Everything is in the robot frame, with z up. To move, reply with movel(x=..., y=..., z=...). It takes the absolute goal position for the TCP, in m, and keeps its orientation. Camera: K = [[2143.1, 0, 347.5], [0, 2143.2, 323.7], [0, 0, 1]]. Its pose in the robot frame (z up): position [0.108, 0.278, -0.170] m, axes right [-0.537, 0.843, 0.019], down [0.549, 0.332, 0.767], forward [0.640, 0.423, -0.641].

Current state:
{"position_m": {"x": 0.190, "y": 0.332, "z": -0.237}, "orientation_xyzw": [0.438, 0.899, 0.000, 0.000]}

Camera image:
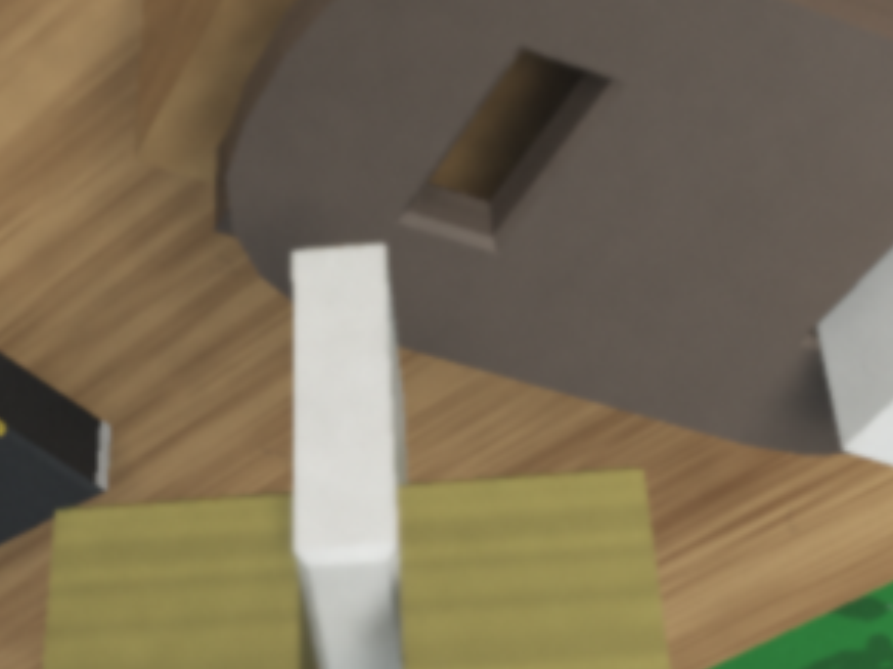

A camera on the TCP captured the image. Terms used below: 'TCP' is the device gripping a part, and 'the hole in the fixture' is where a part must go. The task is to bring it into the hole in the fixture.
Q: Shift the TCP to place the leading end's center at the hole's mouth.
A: movel(x=0.183, y=0.339, z=-0.248)
